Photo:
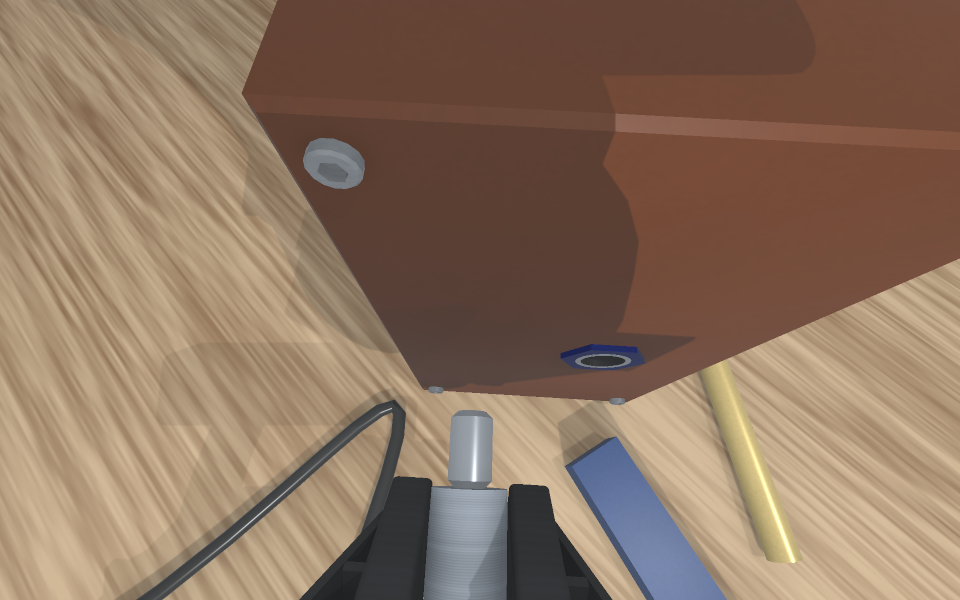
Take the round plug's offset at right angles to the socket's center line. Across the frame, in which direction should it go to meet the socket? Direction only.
right
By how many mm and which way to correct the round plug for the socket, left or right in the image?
26.6 mm right
